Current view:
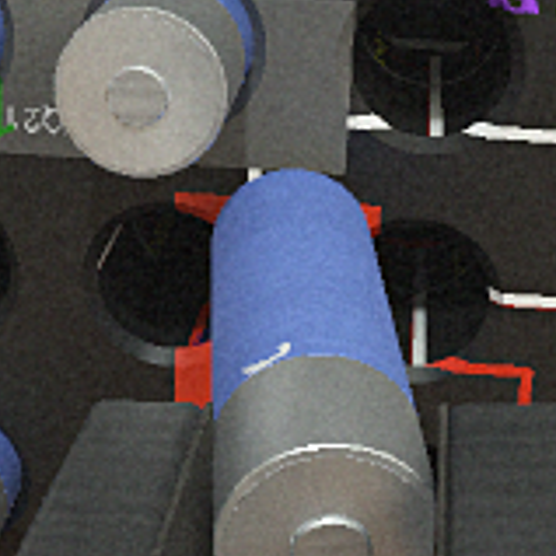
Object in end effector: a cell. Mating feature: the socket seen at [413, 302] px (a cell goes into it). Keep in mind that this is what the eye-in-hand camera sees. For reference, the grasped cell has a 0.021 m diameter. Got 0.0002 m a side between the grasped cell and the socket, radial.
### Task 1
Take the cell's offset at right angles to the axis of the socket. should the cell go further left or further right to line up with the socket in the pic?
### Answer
further right
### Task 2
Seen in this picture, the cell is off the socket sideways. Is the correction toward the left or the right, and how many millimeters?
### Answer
Toward the right, 18 mm
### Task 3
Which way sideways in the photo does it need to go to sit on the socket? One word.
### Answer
right
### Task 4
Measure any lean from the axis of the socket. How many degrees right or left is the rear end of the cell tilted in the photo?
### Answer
8° right.
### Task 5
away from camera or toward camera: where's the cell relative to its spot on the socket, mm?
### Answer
toward camera, 10 mm
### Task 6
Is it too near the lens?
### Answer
Yes
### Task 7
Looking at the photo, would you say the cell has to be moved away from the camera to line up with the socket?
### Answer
Yes
